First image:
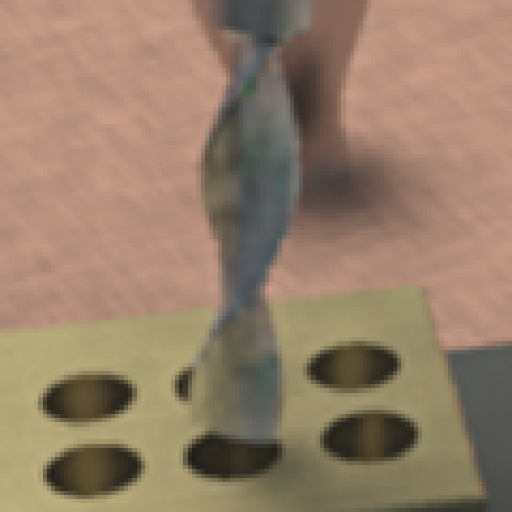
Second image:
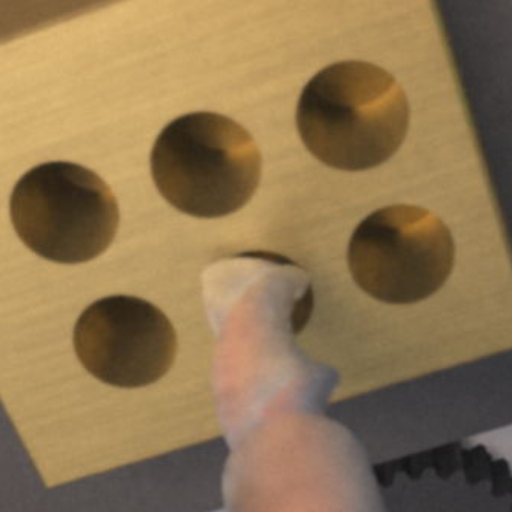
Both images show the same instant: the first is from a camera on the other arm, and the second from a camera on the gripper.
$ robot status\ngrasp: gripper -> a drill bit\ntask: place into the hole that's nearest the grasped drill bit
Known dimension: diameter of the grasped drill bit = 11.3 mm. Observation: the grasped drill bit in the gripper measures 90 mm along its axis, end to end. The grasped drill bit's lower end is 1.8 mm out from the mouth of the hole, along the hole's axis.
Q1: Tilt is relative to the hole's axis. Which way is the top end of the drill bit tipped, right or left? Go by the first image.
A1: It's tipped right.

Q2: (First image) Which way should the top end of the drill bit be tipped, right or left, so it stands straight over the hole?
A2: It should be tipped left.

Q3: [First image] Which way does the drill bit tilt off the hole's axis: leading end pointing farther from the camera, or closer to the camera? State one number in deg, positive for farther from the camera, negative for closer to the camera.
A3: -4.1

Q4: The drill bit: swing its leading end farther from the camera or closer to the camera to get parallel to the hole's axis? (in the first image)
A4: farther

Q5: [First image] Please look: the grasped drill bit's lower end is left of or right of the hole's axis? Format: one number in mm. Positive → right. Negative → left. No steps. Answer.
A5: 0.4

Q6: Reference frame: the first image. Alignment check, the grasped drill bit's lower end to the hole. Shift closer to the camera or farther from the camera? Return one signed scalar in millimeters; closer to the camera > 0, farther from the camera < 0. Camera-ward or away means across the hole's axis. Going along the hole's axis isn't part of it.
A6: 2.9

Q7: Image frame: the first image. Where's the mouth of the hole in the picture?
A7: x=232, y=453

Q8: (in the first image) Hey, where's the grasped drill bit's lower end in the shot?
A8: x=233, y=426

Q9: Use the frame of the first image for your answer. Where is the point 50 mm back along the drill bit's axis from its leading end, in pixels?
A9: x=258, y=23

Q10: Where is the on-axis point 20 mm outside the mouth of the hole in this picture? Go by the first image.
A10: x=216, y=305

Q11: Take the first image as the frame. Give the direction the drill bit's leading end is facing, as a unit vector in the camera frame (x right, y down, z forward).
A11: [-0.11, 0.88, 0.46]

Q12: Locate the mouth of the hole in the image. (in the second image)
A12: x=260, y=299

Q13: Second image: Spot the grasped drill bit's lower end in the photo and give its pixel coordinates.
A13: x=254, y=281

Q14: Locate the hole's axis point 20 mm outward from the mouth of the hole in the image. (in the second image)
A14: x=250, y=385

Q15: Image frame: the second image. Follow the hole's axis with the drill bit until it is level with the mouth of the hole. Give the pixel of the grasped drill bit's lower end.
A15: x=255, y=274

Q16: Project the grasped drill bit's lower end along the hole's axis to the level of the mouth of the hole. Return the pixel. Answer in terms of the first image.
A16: x=234, y=439

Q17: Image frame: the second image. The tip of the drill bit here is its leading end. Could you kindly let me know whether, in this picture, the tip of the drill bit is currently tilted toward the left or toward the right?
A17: The tip is tilted toward the left.

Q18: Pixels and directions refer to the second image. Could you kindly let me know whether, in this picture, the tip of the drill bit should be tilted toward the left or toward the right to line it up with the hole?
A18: The tip should be tilted toward the right.
